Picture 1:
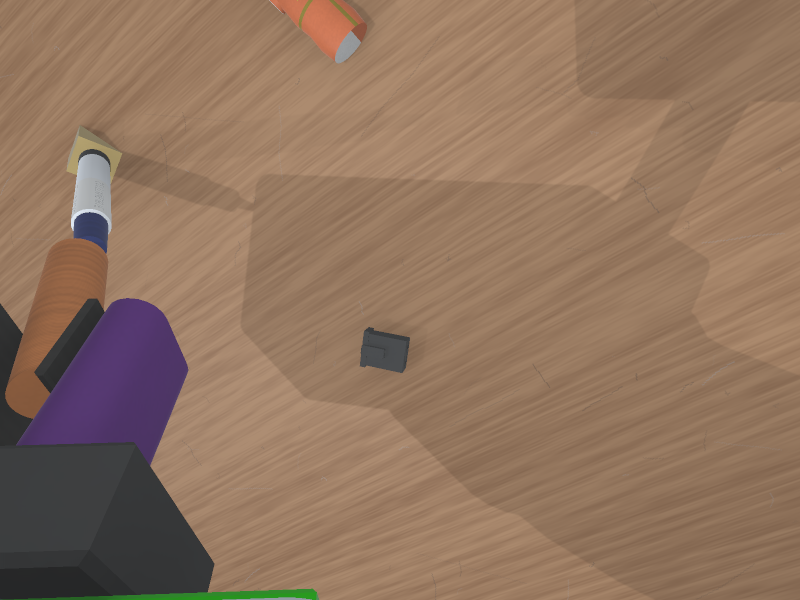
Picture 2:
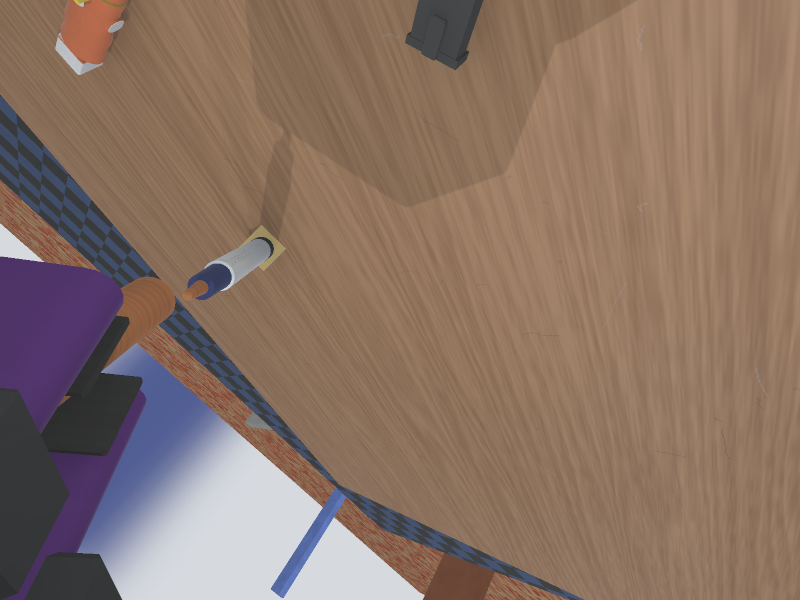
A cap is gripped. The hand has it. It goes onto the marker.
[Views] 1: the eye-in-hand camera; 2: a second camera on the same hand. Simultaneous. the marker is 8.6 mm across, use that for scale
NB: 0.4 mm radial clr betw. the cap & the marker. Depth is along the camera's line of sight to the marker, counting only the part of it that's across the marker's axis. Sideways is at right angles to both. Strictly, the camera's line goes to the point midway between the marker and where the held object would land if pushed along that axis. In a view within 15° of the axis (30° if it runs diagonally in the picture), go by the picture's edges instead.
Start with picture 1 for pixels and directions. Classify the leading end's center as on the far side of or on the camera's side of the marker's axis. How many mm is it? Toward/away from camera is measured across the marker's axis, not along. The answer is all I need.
camera's side, 5 mm

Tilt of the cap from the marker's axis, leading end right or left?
right

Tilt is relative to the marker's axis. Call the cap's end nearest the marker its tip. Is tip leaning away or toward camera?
toward

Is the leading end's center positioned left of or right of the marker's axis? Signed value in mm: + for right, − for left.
-2
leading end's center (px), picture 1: (78, 260)
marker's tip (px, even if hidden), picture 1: (89, 267)
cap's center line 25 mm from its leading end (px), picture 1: (66, 322)
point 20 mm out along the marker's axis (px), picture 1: (87, 309)
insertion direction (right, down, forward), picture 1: [-0.45, -0.52, 0.72]
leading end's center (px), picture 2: (151, 299)
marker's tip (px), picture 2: (186, 296)
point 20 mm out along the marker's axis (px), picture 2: (152, 318)
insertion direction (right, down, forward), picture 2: [-0.04, -0.25, 0.97]
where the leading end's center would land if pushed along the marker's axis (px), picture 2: (164, 292)
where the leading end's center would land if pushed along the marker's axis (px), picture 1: (79, 246)
